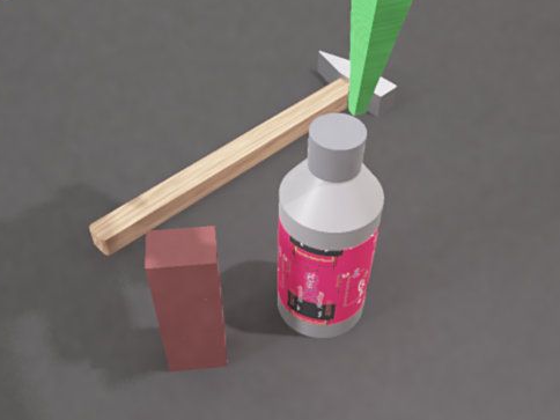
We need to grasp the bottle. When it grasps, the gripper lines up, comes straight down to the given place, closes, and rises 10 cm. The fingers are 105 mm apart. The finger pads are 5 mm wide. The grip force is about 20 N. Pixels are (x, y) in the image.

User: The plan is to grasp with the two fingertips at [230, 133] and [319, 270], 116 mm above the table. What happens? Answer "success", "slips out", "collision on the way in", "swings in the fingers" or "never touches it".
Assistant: never touches it
